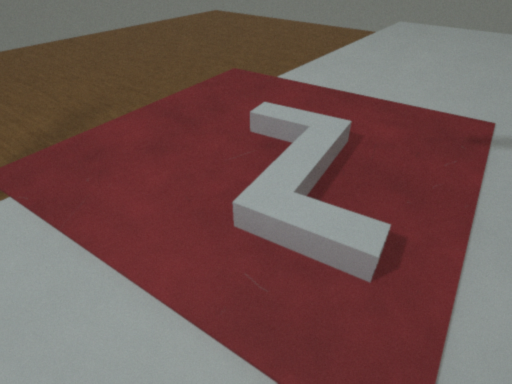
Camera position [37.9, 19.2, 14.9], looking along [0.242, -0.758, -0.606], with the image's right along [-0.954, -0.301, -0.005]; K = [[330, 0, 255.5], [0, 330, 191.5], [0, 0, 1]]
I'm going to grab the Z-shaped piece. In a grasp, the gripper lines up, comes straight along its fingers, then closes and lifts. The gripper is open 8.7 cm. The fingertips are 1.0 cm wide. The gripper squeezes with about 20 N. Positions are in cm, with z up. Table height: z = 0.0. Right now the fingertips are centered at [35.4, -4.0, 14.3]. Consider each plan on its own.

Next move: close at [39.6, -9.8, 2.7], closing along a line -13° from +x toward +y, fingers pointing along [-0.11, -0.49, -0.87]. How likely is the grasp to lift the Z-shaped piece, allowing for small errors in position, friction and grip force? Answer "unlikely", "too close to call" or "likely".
unlikely

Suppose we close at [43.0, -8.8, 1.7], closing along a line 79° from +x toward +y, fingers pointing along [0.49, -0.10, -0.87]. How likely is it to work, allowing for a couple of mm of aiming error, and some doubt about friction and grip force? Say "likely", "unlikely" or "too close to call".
likely

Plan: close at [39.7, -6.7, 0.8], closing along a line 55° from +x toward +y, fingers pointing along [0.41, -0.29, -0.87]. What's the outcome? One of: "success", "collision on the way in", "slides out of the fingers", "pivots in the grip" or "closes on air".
collision on the way in

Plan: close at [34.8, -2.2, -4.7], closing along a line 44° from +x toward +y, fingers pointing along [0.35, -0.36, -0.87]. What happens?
A finger hits the Z-shaped piece on the way in.
